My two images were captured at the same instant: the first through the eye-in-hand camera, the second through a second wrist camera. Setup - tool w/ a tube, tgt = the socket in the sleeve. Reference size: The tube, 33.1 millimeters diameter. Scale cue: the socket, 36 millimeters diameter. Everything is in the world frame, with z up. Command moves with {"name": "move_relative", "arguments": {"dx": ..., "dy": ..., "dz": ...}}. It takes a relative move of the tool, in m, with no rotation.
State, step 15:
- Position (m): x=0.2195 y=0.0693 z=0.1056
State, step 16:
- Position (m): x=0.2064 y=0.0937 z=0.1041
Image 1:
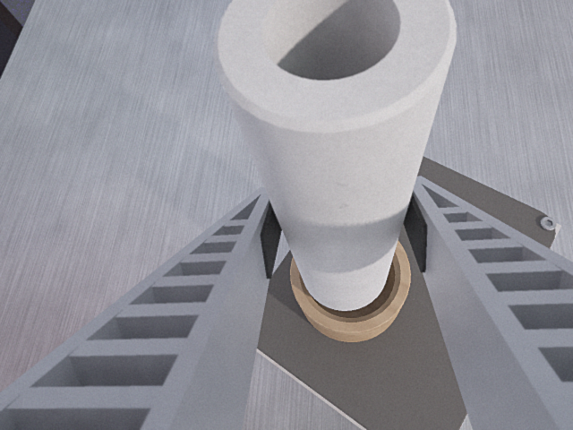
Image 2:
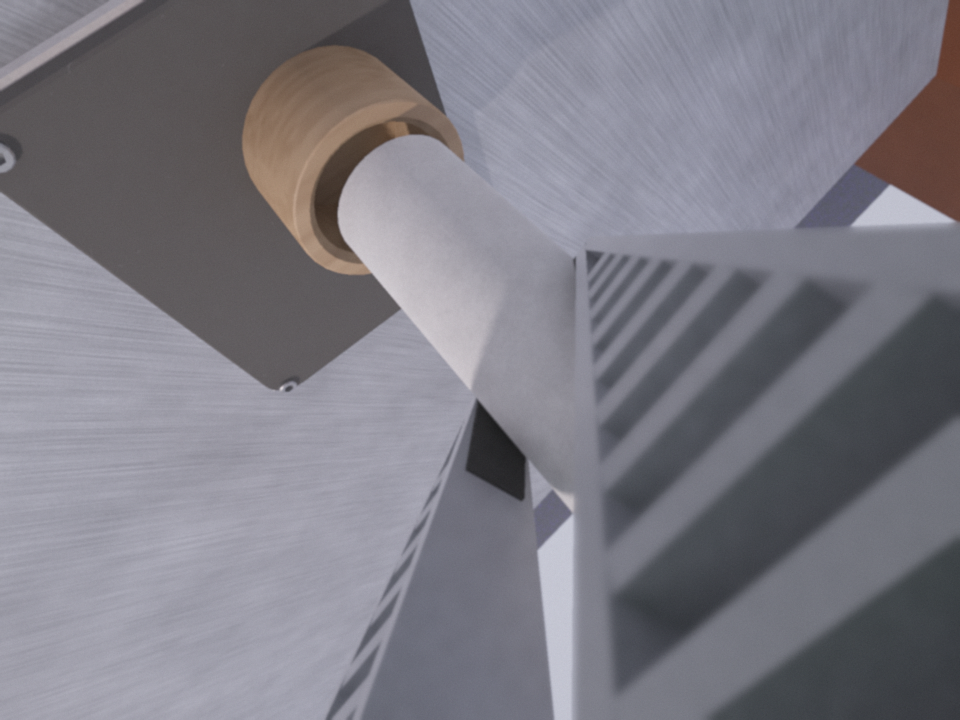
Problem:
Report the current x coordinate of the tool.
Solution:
0.2064
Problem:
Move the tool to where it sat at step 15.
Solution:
{"name": "move_relative", "arguments": {"dx": 0.0131, "dy": -0.0244, "dz": 0.0015}}
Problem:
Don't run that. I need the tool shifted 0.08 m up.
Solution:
{"name": "move_relative", "arguments": {"dx": 0.0000, "dy": 0.0000, "dz": 0.0800}}
